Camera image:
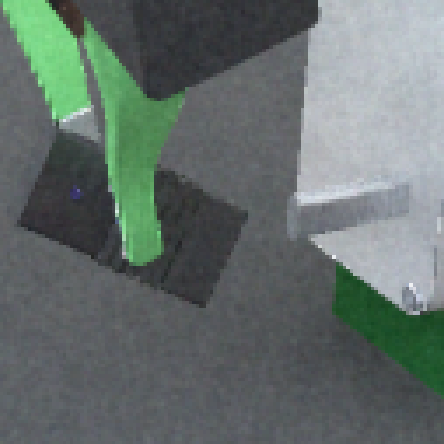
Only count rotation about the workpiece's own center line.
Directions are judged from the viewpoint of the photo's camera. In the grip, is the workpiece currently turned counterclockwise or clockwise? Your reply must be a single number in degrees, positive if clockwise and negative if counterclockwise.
-20
